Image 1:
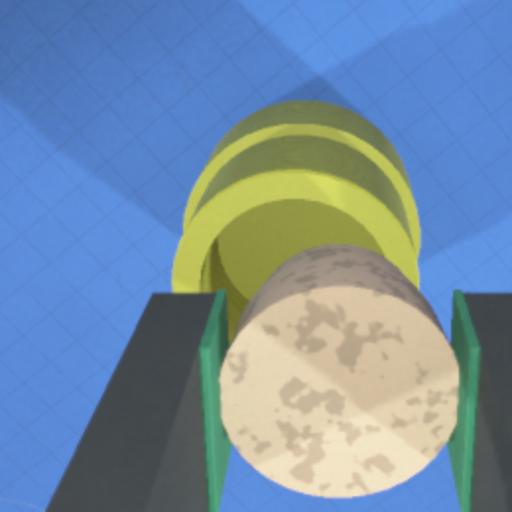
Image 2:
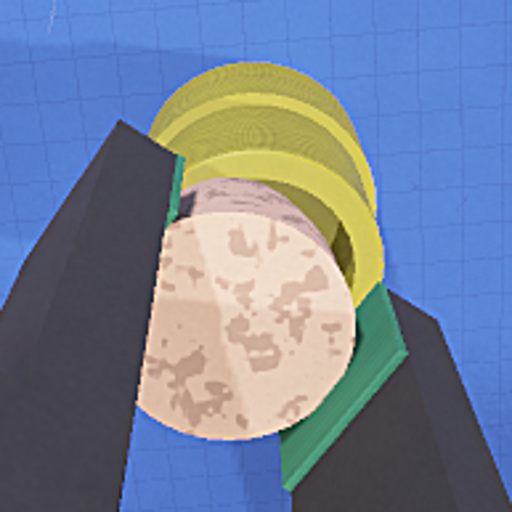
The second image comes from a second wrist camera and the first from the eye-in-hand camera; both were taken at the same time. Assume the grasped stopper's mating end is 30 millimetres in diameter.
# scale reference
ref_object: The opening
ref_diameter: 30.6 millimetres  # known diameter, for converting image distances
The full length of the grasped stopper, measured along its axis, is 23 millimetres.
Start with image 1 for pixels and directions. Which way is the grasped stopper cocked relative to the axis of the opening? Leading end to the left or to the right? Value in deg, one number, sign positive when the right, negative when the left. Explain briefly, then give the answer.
Leading end at (337, 318)
20 mm back along its center line: (339, 386)
If it were straight, that would be at (336, 381)
The difference has a component of 3.3 px to the right
At about 7.5 px/mm, that's 3.3 / 7.5 = 0.4 mm
Its back end leans asin(0.4 / 20) = 1° that way, so its leading end points to the left
Final answer: -1
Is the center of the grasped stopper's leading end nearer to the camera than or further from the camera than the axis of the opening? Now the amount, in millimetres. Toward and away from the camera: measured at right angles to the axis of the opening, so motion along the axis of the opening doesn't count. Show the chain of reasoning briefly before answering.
Image 1: leading end at (337, 318), opening at (295, 290)
Image 2: leading end at (229, 257), opening at (257, 270)
Let g be the gap along the axis, d the offset away from image 1's camera, and s the offset to the right in image 1
s ≈ 6.8 mm
In image 1 it looks 3.6 mm out along the axis: 0.39 g + 0.92 d - 0.05 s = 3.6
In image 2 it looks -2.2 mm out along the axis: 0.45 g - 0.67 d - 0.59 s = -2.2
Solving: g = 6.4 mm, d = 1.6 mm
Final answer: 1.6 mm further
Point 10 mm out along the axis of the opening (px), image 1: (292, 316)
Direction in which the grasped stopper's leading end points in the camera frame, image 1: [-0.02, -0.37, 0.93]
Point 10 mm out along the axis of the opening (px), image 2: (258, 301)
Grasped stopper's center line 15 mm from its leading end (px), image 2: (228, 302)
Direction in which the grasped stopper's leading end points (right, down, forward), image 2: [0.00, -0.30, 0.95]
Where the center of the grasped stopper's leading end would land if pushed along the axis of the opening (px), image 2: (229, 238)
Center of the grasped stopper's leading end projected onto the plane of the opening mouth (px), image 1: (337, 302)
